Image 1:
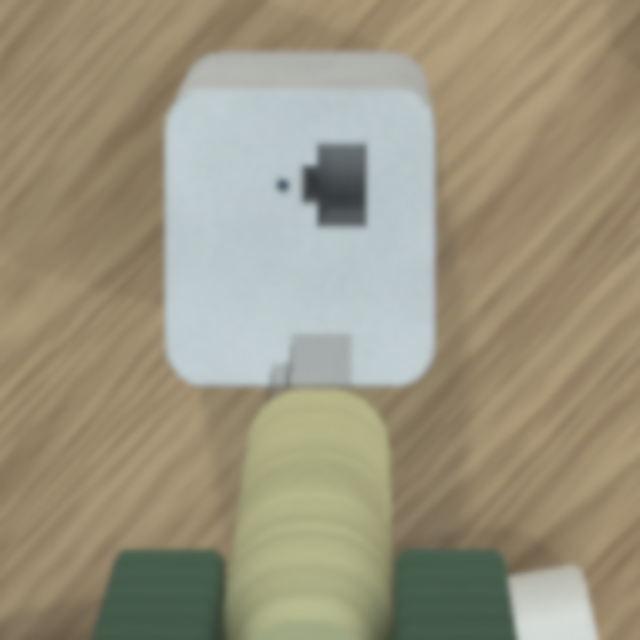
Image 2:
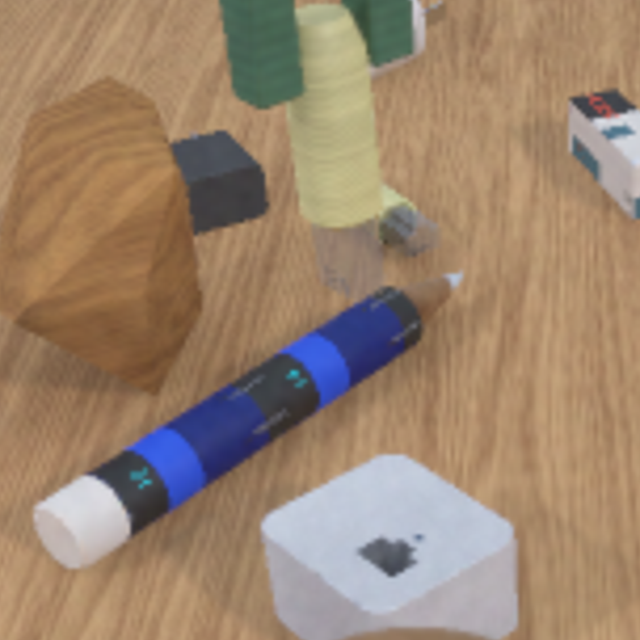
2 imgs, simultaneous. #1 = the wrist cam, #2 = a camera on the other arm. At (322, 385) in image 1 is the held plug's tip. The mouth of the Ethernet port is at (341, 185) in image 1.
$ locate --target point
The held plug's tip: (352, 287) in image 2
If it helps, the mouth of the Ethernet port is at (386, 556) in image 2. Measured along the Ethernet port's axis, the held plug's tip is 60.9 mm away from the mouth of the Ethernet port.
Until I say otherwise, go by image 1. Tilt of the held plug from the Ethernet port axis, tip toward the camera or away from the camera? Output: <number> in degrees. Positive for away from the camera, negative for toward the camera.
-2
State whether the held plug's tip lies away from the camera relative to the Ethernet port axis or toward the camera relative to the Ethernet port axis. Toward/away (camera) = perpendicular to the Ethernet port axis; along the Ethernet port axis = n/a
Away
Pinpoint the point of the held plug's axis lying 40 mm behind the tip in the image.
(309, 606)
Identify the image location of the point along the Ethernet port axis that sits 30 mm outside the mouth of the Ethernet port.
(338, 255)
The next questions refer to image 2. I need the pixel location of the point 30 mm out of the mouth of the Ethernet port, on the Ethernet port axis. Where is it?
(373, 436)
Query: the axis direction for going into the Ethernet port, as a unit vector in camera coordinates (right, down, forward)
[0.06, 0.76, 0.65]
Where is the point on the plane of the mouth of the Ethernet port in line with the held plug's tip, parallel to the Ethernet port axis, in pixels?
(381, 546)
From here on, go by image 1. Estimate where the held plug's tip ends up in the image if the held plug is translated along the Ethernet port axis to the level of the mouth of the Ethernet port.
(332, 208)
